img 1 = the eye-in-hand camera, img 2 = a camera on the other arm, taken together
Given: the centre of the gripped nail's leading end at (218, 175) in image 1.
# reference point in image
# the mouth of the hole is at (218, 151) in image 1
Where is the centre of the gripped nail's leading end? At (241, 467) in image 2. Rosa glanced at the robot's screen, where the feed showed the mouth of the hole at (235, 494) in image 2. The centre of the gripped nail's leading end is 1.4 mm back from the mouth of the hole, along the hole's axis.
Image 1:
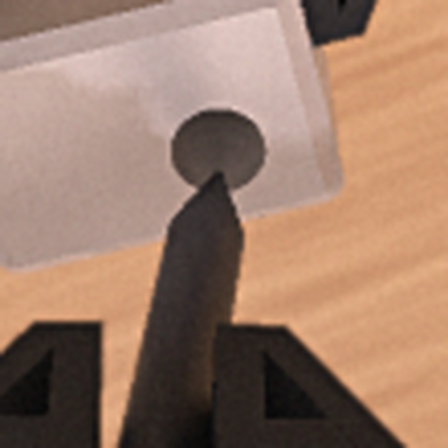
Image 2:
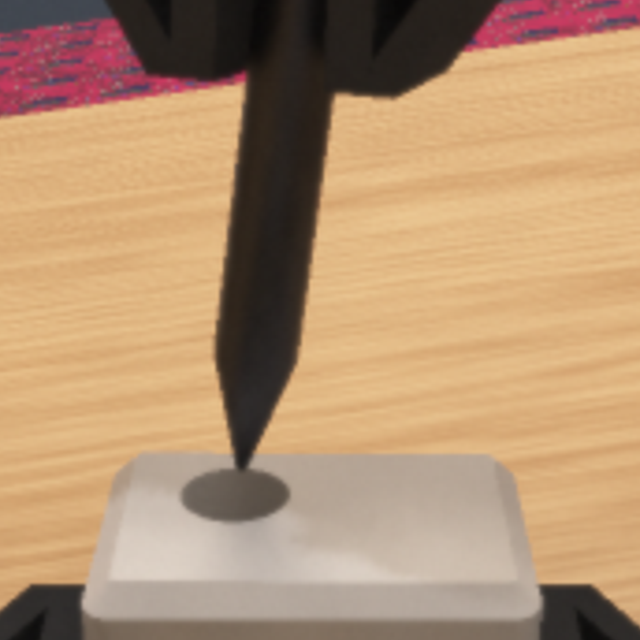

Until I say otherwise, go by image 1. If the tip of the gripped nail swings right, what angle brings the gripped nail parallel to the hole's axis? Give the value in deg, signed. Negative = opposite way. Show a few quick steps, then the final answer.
Tip at (218, 175)
30 mm back along its center line: (169, 420)
If it were straight, that would be at (224, 425)
The difference has a component of 55.0 px left
At about 15.67 px/mm, that's 55.0 / 15.67 = 3.5 mm
Its back end leans asin(3.5 / 30) = 7° that way, so its tip points right
Final answer: -7
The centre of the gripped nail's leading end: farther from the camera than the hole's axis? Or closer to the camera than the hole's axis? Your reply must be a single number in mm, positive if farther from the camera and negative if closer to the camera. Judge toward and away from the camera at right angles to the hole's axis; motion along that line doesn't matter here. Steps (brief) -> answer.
Image 1: tip at (218, 175), hole at (218, 151)
Image 2: tip at (241, 467), hole at (235, 494)
Let g be the gap along the axis, d the offset away from image 1's camera, and s the offset to the right in image 1
s ≈ 0.0 mm
In image 1 it looks 1.9 mm out along the axis: 0.51 g + 0.86 d = 1.9
In image 2 it looks 1.9 mm out along the axis: 0.88 g + 0.46 d + 0.13 s = 1.9
Solving: g = 1.5 mm, d = 1.3 mm
Final answer: 1.3
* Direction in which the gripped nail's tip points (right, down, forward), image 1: [0.08, -0.33, 0.94]
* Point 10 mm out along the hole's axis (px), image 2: (235, 363)
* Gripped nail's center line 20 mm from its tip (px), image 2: (275, 205)
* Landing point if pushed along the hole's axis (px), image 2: (241, 485)
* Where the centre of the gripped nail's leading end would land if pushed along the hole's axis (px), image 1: (218, 166)
